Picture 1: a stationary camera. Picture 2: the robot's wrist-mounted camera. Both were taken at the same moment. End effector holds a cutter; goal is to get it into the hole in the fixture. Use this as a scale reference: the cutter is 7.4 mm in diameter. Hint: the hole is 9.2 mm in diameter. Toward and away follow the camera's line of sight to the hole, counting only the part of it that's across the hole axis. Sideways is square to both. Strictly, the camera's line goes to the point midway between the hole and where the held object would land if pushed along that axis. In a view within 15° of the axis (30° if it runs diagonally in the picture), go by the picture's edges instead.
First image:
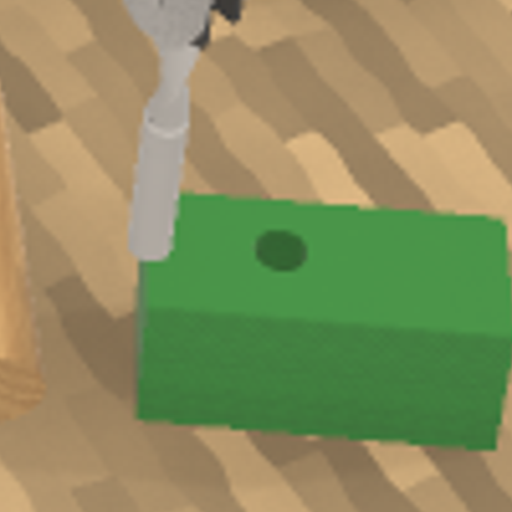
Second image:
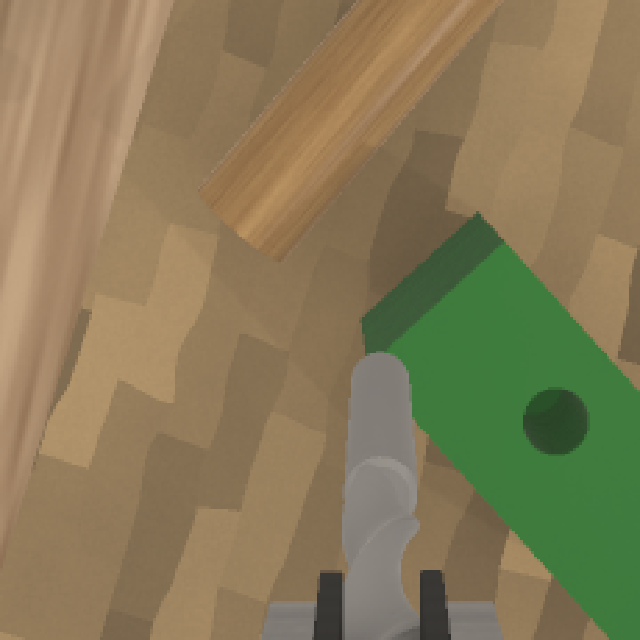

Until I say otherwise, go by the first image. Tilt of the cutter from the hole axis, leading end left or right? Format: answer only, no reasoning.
Left

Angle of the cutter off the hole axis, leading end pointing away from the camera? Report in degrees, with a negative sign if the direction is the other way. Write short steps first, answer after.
Leading end at [148, 246]
50 mm back along its center line: [174, 60]
If it were straight, that would be at [168, 43]
The difference has a component of 16.2 px towards the camera
At about 4.56 px/mm, that's 16.2 / 4.56 = 3.6 mm
Its tail end leans asin(3.6 / 50) = 4° that way, so its leading end points away from the camera
So: 4

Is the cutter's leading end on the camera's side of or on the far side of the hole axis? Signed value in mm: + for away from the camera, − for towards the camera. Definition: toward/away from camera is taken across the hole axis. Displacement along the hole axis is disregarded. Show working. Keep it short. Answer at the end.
The first image: leading end at [148, 246], hole at [281, 250]
The second image: leading end at [380, 379], hole at [556, 421]
Let g be the gap along the axis, d the offset away from the first image's camera, and s the offset to the right in the first image
s ≈ -22.2 mm
In the first image it looks -3.2 mm out along the axis: 0.65 g + 0.76 d + 0.02 s = -3.2
In the second image it looks -16.3 mm across the axis (right is positive): 1.0 d + 0.07 s = -16.3
Solving: g = 13.0 mm, d = -14.7 mm
So: -14.7

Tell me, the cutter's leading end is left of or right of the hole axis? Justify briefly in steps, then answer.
Leading end at [148, 246], hole at [281, 250]
Gap along the axis ≈ 12.9 mm
Pushed straight in, it lands at [143, 295]
Its miss has a component of 131.7 px left
Scale that way ≈ 5.92 px/mm
Offset = 131.7 / 5.92 = 22.2 mm
So: Left
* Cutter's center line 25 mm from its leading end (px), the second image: [380, 455]
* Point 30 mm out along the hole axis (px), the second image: [604, 499]
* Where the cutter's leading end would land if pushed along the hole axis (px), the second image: [376, 354]
